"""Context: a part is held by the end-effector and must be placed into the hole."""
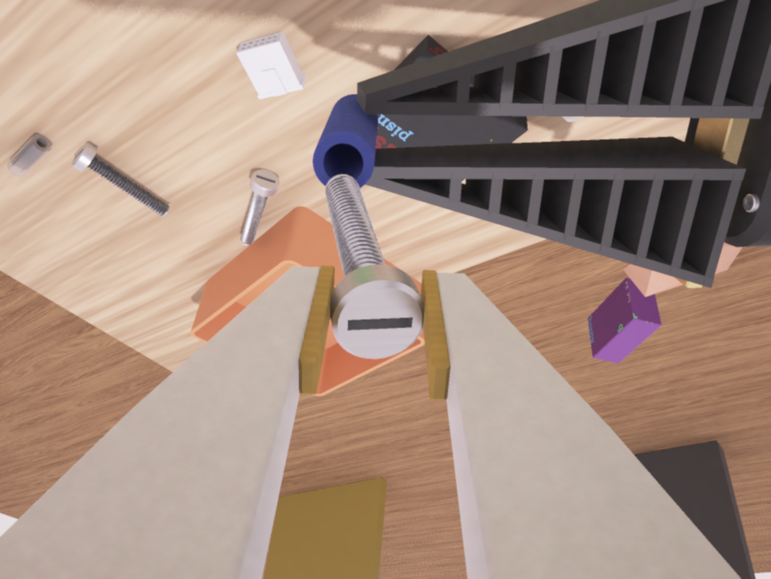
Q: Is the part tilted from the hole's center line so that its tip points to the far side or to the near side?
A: Near side
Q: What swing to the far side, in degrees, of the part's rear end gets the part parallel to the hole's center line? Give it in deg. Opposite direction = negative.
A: -3
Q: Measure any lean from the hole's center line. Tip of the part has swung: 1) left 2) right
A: 1
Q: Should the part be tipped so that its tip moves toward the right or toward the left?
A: Its tip should move toward the right.
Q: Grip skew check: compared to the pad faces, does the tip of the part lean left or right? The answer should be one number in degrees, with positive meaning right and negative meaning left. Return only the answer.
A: -10
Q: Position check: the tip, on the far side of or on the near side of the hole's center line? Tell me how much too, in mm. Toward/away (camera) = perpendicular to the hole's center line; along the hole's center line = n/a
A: Far side, 5.7 mm
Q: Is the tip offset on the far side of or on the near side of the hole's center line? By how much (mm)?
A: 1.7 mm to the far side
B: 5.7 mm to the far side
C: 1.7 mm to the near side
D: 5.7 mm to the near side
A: B
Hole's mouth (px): (343, 163)
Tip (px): (341, 189)
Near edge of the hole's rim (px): (347, 143)
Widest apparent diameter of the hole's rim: 41 px
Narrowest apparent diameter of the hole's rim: 39 px
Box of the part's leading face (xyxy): [325, 173, 358, 204]
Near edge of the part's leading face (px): (345, 173)
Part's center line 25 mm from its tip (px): (356, 239)
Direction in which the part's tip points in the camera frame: [-0.17, -0.53, 0.83]
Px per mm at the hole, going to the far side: 4.3
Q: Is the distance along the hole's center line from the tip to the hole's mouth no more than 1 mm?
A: Yes
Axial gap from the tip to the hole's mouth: 0.9 mm
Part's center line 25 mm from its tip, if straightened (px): (333, 228)
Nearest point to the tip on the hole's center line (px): (342, 164)
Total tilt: 12°
